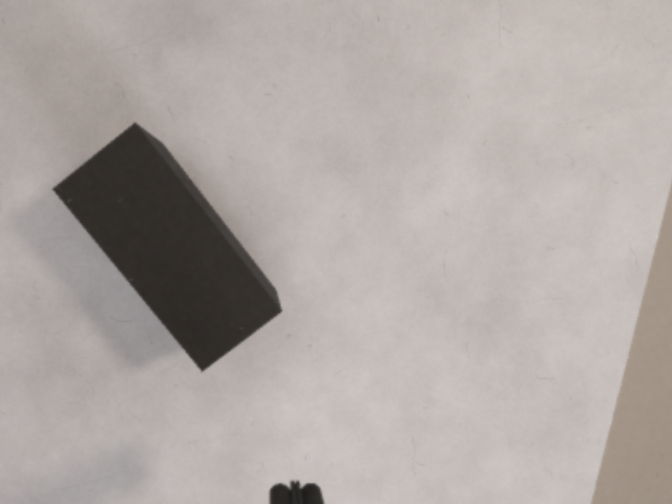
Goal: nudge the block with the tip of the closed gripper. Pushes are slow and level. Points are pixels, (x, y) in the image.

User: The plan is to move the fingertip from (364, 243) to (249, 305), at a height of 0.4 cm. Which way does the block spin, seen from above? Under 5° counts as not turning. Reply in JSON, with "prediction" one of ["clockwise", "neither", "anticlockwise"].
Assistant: {"prediction": "clockwise"}
